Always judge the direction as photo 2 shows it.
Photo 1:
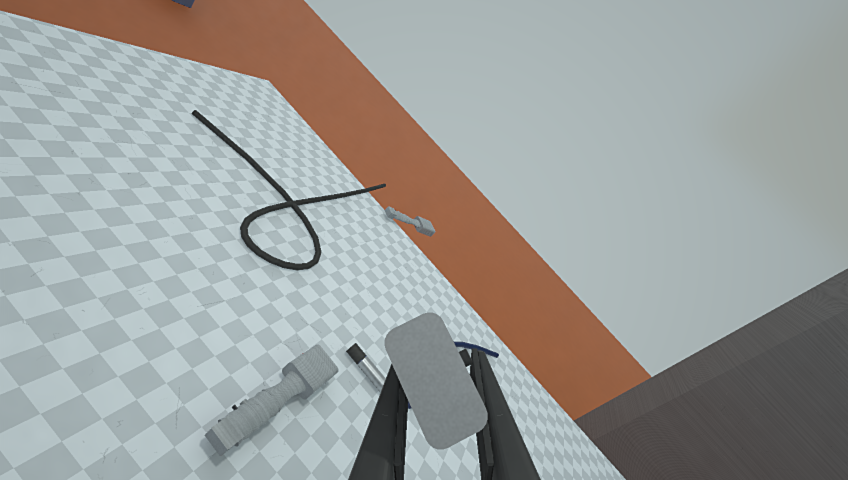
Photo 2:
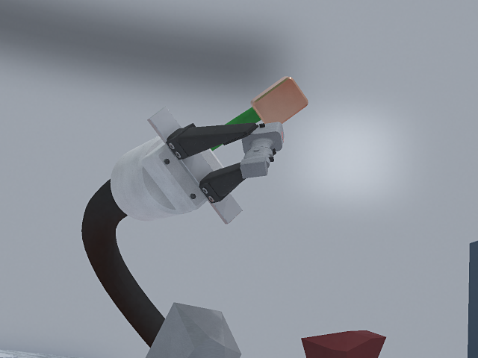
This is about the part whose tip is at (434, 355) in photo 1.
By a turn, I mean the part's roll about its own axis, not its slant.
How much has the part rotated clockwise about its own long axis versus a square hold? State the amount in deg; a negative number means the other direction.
26
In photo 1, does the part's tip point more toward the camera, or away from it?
Away
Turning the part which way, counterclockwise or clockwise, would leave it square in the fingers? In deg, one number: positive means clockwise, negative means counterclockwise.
-26
